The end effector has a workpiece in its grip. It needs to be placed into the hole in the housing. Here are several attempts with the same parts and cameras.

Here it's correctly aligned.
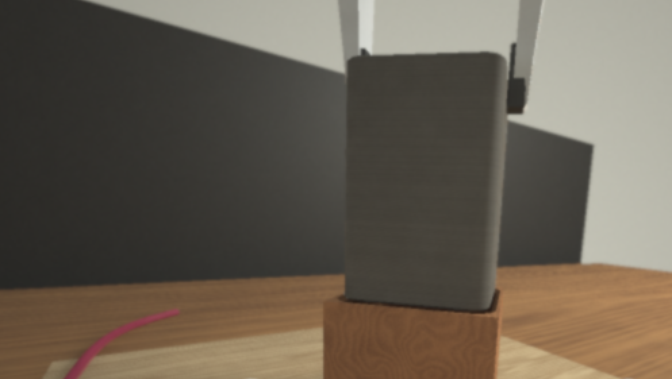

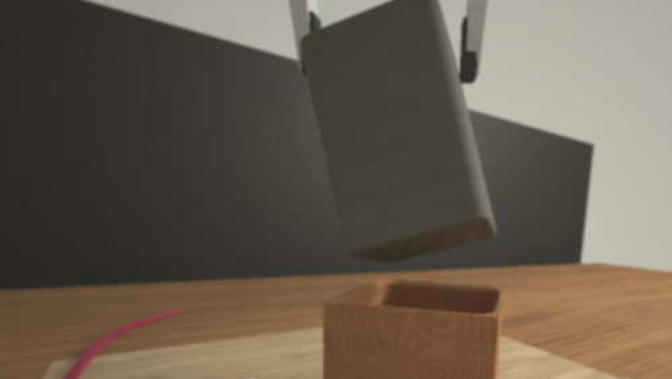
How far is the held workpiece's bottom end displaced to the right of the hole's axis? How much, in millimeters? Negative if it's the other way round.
-0.1
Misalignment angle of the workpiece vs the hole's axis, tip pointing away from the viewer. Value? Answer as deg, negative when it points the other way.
-12
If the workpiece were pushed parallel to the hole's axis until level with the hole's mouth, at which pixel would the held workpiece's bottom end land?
[427, 293]
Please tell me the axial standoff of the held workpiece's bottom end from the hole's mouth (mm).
21.8 mm

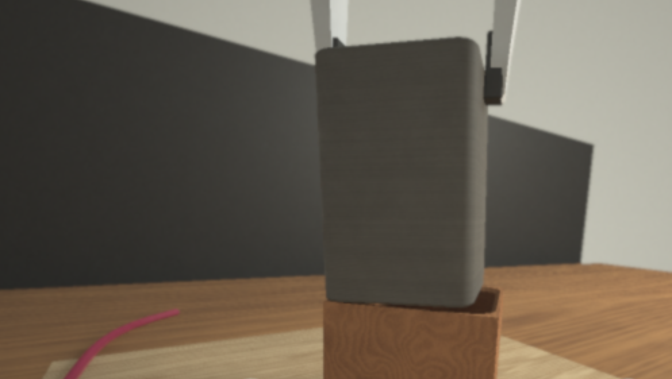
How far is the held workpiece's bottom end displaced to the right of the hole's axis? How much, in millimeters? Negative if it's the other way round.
-6.5
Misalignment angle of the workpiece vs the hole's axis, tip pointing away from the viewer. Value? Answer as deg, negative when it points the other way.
1
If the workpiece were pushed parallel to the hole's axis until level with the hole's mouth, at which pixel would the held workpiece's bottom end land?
[412, 294]
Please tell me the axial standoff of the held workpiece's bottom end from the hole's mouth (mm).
1.8 mm

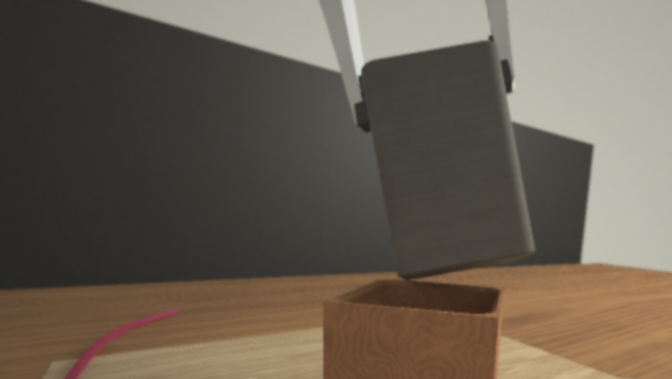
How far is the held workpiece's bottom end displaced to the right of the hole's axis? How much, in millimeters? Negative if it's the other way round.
15.9
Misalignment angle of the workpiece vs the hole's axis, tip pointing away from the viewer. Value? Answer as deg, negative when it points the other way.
-10
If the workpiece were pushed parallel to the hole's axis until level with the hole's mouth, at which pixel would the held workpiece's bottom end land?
[461, 290]
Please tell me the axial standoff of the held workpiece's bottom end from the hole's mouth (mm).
10.8 mm

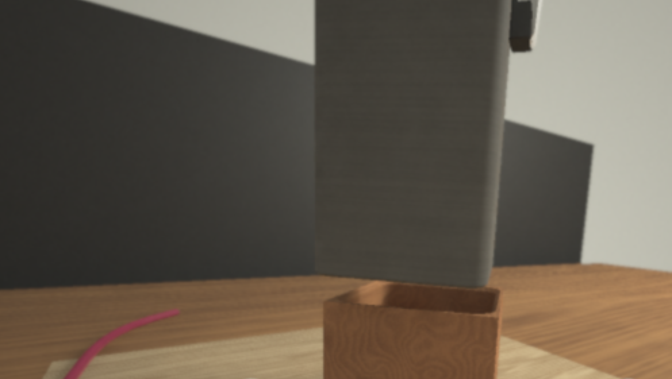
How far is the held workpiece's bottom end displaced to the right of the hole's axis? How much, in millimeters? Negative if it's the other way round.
-5.8
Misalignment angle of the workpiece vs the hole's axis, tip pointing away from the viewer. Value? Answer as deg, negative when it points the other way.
1
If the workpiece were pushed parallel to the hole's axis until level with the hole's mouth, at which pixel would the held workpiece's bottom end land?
[413, 303]
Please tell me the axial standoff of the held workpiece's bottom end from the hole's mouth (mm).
13.3 mm
